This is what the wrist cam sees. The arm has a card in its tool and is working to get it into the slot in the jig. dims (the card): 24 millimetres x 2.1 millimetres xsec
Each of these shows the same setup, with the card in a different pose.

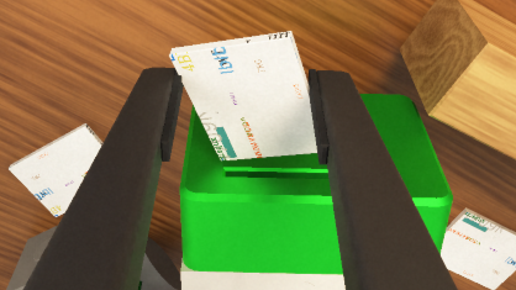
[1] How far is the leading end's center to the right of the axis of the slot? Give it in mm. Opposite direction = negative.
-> -2

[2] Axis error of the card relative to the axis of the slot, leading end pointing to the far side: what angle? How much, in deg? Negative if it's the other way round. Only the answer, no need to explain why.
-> 13.7

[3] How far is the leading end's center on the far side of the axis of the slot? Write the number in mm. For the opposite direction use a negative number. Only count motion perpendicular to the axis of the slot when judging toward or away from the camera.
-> 1

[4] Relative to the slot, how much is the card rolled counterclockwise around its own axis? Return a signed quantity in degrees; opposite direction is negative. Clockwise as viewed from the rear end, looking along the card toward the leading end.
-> -9.6
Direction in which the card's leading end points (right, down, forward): [0.30, 0.70, 0.65]

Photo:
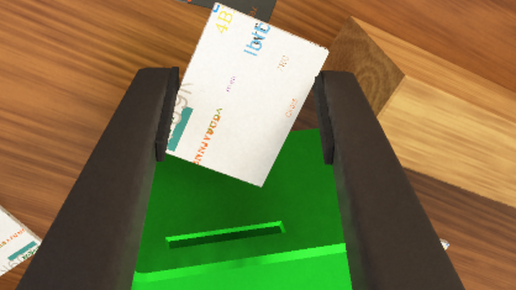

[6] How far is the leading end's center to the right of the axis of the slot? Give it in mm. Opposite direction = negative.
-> -4

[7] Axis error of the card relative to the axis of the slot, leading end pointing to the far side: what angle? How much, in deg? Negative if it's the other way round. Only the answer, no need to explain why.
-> -11.3

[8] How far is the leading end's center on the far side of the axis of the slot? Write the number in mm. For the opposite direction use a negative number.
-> 4

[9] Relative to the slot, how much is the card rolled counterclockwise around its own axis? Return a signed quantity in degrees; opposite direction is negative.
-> -10.1
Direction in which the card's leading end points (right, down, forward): [-0.40, 0.87, 0.29]

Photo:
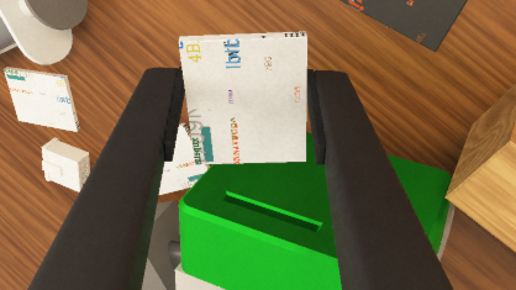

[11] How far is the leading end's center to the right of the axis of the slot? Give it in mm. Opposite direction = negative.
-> -5

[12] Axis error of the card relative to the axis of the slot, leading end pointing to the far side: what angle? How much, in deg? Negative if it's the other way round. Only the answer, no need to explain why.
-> 8.0

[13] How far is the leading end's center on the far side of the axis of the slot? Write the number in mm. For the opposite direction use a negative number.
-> -5

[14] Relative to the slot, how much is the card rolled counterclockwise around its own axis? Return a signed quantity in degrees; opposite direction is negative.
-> 25.9
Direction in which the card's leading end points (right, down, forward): [0.06, 0.78, 0.62]
